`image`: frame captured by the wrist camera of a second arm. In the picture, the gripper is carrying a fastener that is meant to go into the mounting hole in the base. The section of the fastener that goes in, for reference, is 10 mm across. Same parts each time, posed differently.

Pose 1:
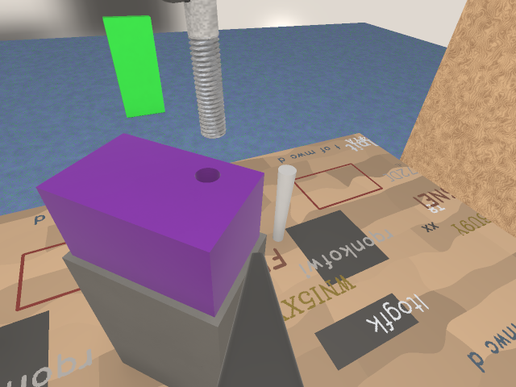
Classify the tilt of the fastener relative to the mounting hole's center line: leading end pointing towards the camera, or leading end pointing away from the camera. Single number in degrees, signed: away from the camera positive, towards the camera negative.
0.3

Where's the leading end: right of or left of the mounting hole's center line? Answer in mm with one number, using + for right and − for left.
3

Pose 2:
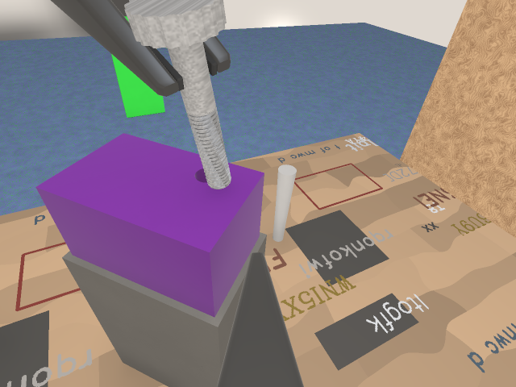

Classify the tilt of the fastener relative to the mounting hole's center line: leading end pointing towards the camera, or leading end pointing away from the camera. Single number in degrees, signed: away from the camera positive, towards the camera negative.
8.2

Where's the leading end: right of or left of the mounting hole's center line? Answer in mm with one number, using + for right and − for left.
5
